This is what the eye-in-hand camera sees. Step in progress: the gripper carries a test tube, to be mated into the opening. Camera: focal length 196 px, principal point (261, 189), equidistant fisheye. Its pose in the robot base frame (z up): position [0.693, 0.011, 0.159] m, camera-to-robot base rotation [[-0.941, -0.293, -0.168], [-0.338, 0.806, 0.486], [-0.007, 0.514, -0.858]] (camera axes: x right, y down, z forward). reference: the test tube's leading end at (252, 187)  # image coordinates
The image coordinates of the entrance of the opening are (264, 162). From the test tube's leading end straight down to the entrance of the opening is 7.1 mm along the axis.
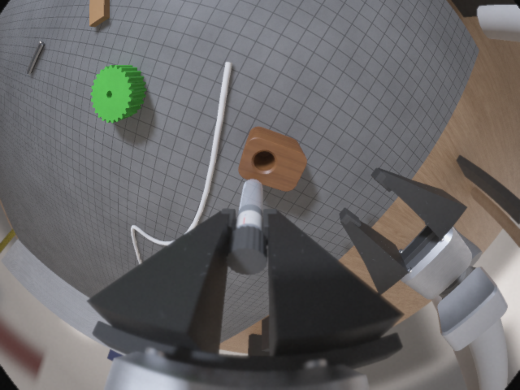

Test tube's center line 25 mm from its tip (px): (251, 206)
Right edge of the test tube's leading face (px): (261, 187)
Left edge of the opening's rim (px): (253, 161)
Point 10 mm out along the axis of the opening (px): (264, 168)
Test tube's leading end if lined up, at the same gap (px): (264, 166)
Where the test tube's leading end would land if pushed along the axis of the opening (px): (253, 182)
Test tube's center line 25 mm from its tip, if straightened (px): (251, 208)
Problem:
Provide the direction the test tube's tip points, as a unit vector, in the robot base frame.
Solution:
[-0.02, 0.07, -1.00]
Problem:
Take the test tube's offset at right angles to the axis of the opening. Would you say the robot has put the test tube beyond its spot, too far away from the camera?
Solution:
Yes
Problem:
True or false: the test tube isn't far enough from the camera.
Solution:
False
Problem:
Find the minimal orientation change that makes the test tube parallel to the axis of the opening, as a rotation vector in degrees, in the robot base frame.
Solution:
[-4, -1, 0]
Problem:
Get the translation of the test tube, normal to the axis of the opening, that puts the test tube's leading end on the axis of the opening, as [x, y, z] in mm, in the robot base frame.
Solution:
[-2.0, -17.7, 0.0]
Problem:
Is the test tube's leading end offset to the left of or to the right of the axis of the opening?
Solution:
Left
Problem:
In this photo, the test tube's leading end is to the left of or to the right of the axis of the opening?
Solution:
Left
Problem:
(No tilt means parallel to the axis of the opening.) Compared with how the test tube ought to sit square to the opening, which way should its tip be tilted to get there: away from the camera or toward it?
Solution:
Toward it
